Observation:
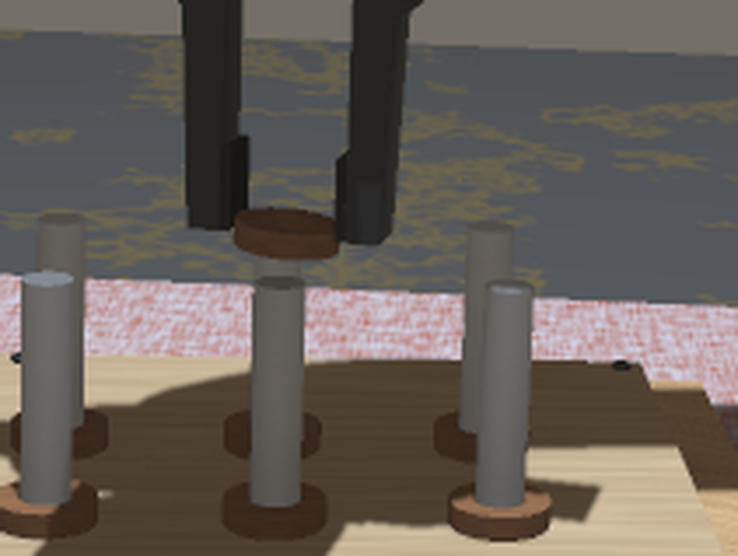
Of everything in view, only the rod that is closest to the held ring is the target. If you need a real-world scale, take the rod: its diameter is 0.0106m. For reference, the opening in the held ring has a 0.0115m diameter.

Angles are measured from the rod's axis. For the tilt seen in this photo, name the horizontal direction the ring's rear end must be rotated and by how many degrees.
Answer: Left, 4°
